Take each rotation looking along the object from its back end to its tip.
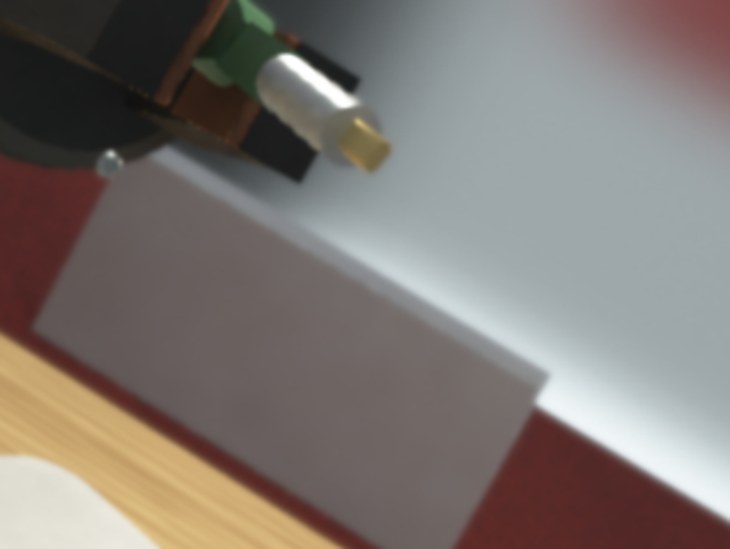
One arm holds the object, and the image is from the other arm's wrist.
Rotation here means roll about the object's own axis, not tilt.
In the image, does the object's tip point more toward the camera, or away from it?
Toward
